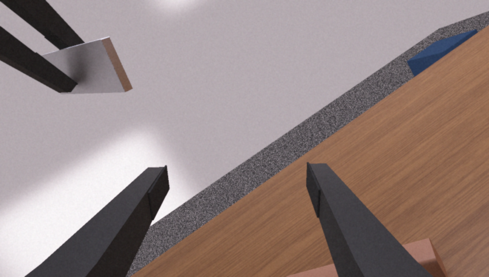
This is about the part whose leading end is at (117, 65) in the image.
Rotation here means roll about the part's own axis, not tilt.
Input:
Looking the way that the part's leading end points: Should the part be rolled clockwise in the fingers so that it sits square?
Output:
yes

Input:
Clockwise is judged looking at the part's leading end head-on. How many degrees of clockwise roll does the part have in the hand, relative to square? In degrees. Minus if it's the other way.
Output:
+27

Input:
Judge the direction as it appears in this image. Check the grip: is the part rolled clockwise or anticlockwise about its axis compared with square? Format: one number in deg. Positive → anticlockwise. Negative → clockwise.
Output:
-27

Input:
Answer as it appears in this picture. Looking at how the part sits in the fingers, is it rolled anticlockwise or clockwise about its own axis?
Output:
clockwise
